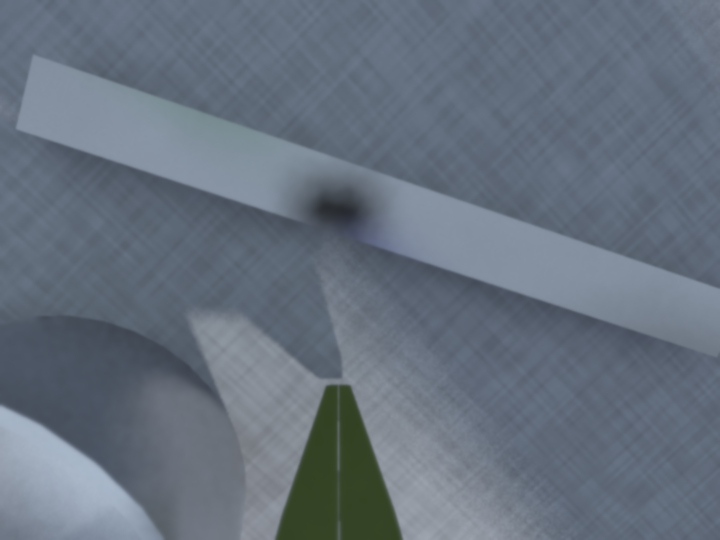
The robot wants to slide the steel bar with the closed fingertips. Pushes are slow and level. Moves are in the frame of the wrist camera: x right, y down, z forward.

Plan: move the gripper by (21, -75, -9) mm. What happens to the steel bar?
It slides, and turns clockwise by about 15° (seen from above).

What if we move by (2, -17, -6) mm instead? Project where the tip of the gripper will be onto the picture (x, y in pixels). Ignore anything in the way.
(343, 342)

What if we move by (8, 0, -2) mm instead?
(362, 393)
